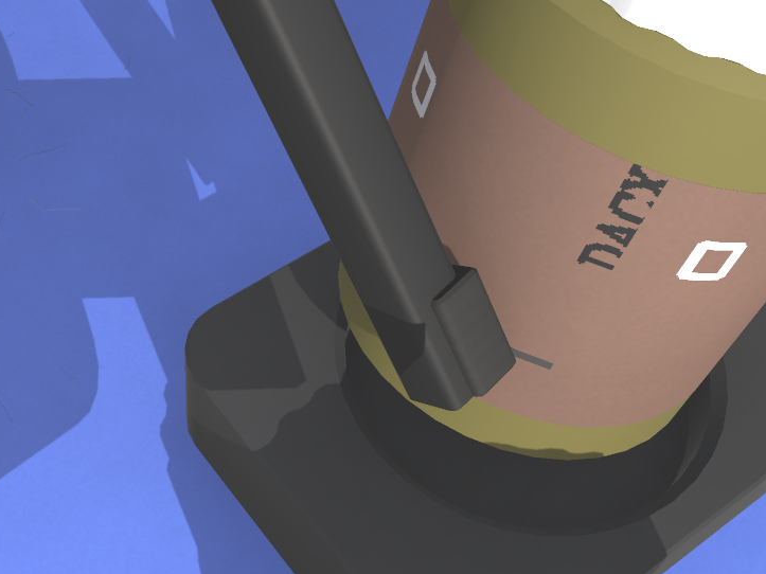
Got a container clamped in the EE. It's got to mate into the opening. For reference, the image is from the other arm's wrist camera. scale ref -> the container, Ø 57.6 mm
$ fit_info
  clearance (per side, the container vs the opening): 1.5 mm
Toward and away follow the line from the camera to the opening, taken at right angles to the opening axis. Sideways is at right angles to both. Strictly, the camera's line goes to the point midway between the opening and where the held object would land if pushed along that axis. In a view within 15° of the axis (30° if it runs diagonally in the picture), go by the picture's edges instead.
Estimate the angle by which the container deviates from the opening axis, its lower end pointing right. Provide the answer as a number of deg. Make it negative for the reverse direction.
-4
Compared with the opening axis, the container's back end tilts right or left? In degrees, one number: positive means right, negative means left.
4
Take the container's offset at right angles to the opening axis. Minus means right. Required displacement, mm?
-5.1 mm
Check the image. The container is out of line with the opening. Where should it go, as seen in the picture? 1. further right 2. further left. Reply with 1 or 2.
1
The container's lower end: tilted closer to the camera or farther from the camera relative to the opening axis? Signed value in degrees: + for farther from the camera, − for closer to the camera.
-11
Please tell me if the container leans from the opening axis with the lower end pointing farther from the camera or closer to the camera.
closer
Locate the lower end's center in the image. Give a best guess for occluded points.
[511, 315]
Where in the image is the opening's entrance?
[530, 353]
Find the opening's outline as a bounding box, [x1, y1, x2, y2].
[346, 209, 714, 523]
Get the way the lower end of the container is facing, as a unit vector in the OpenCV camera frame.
[-0.19, 0.61, 0.77]
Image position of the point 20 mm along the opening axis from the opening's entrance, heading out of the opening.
[563, 282]
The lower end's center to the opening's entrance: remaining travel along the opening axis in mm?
8.3 mm
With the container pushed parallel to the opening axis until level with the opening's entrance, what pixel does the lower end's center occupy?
[499, 343]
